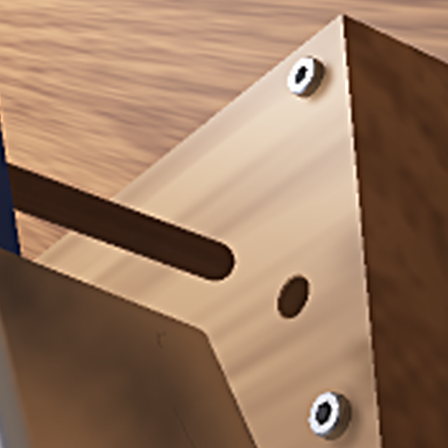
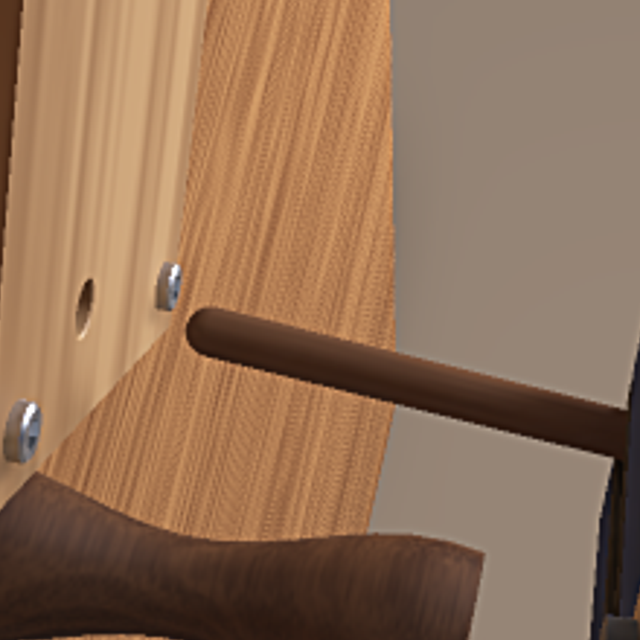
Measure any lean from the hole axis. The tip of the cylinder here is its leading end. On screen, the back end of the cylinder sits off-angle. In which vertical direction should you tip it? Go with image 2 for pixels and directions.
Up

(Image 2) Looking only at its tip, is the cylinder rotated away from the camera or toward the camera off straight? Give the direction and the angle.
Away from the camera, 3°

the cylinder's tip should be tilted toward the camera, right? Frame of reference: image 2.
yes
